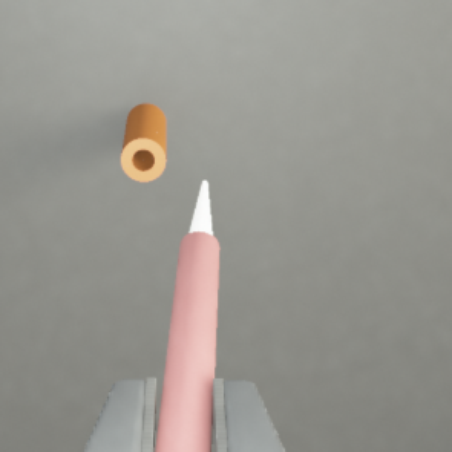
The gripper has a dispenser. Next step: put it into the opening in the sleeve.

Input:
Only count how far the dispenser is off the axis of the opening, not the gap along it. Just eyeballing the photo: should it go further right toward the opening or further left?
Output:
It should go further left.
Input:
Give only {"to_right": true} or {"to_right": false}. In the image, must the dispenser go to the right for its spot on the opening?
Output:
{"to_right": false}
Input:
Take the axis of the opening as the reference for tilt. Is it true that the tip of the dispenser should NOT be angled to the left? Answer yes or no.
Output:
no
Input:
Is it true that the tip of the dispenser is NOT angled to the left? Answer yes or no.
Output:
yes
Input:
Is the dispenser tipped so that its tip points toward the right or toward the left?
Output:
Its tip points toward the right.
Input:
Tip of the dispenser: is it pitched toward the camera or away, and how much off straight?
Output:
Toward, 3°
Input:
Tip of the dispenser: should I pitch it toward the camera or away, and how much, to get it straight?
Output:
Away, 3°
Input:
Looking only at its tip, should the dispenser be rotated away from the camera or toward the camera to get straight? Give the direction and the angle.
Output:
Away from the camera, 3°
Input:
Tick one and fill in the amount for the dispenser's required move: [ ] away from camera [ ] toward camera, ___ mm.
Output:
Away from camera, 6.2 mm
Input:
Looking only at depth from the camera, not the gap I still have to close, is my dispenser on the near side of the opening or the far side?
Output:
It's on the near side.
